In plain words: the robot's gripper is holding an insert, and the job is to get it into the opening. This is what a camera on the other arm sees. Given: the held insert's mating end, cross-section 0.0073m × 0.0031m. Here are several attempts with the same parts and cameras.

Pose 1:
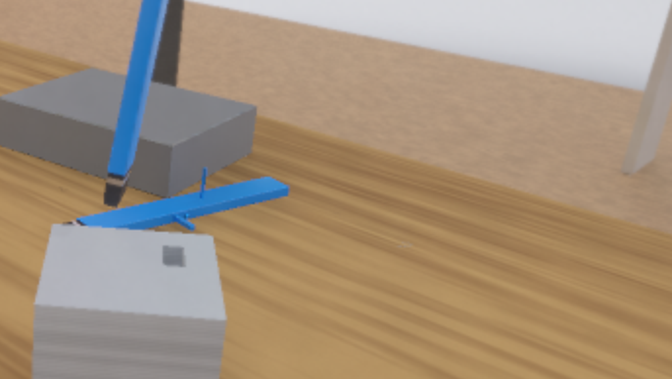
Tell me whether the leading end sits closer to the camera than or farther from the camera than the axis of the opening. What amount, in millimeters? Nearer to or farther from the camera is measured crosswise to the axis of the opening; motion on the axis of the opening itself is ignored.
farther, 4.7 mm

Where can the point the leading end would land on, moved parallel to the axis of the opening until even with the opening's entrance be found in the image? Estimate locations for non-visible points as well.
(110, 239)

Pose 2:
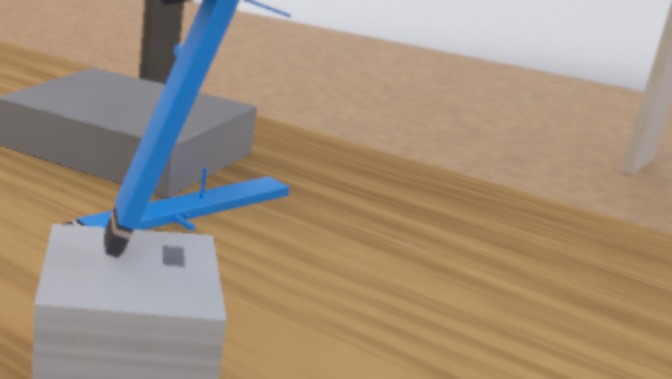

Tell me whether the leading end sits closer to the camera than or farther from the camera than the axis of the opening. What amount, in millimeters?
closer, 6.3 mm

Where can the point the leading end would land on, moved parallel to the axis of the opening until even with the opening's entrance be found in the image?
(109, 265)
